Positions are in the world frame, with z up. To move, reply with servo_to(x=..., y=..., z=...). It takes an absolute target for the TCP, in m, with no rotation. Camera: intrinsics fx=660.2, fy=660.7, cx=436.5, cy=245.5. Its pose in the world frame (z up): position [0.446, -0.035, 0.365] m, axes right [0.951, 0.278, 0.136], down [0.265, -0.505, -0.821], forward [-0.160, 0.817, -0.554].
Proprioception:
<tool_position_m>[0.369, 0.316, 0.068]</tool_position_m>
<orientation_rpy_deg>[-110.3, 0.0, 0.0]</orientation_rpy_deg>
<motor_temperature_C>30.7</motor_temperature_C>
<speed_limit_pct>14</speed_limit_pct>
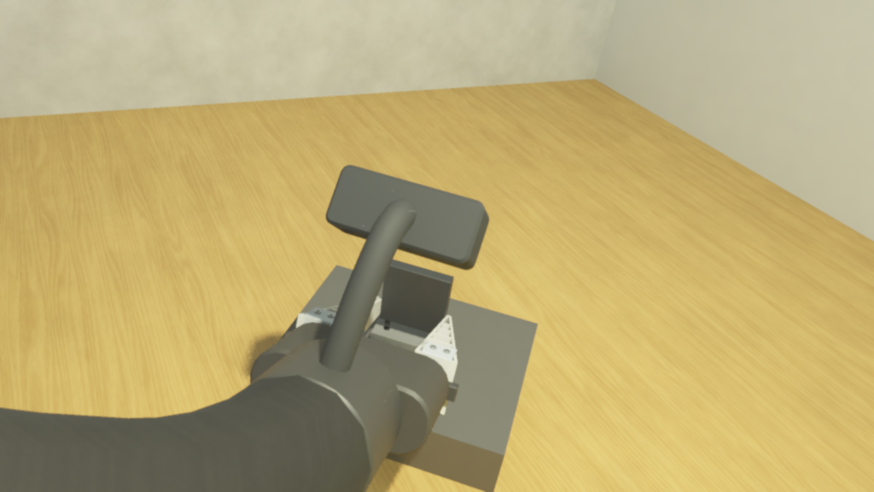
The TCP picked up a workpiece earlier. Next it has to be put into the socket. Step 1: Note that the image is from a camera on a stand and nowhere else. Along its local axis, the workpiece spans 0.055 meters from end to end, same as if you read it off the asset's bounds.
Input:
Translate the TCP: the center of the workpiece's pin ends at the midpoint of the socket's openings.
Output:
servo_to(x=0.369, y=0.316, z=0.065)
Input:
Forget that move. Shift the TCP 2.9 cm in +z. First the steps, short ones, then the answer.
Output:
Now at [0.369, 0.316, 0.068]
Move by [0.000, 0.000, 0.029]
x: 0.369 + 0.000 = 0.369
y: 0.316 + 0.000 = 0.316
z: 0.068 + 0.029 = 0.097
Final answer: servo_to(x=0.369, y=0.316, z=0.097)
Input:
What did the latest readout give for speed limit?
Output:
14%
